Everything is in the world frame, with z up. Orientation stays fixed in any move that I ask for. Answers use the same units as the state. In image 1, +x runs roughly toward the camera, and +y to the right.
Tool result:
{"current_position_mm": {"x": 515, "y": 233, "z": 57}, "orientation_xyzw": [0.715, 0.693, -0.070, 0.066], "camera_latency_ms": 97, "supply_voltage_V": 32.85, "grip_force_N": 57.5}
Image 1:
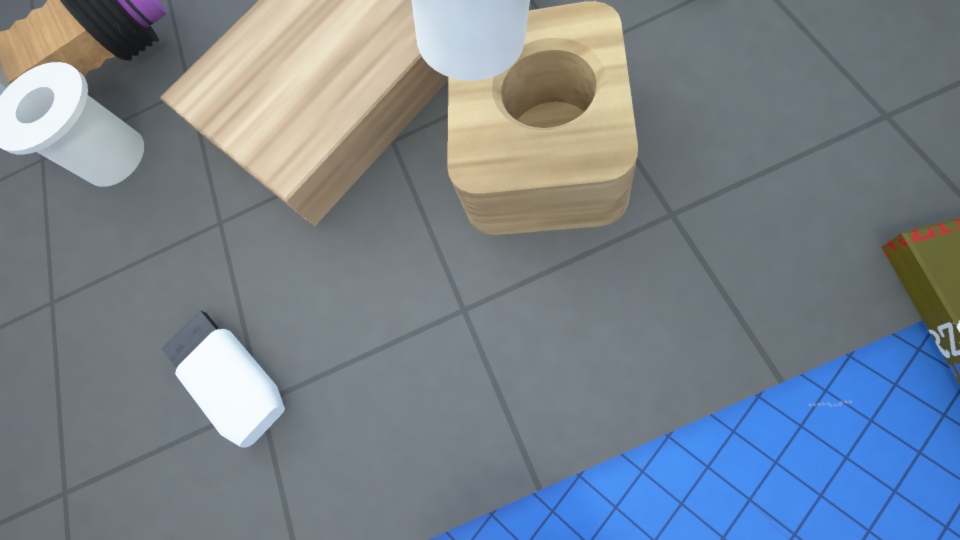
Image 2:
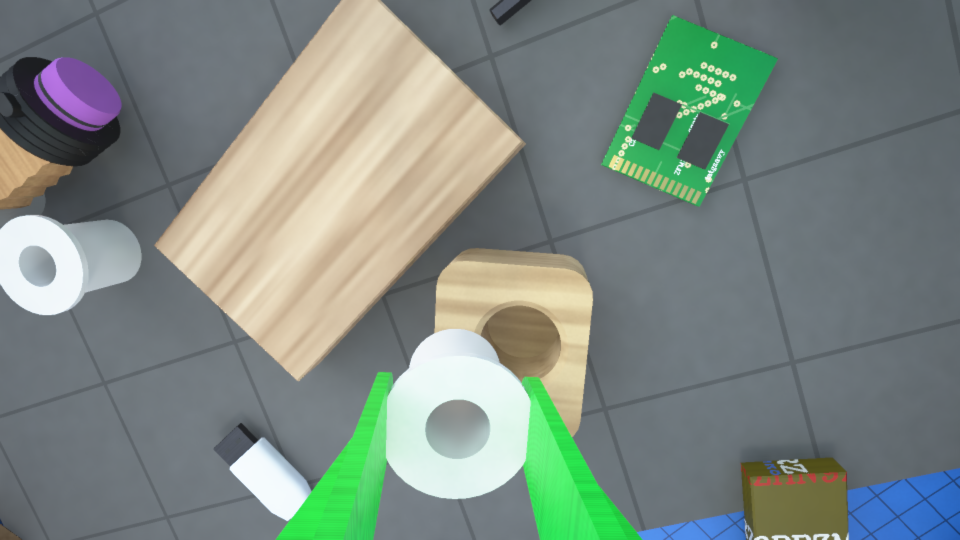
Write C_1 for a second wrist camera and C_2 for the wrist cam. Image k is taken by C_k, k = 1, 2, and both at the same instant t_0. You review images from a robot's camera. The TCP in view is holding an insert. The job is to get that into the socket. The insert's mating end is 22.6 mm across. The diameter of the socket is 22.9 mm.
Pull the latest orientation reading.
[0.715, 0.693, -0.070, 0.066]

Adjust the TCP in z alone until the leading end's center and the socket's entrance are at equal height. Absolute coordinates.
{"x": 515, "y": 233, "z": 38}

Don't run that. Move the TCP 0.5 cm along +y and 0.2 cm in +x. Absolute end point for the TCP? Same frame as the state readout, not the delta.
{"x": 517, "y": 238, "z": 57}
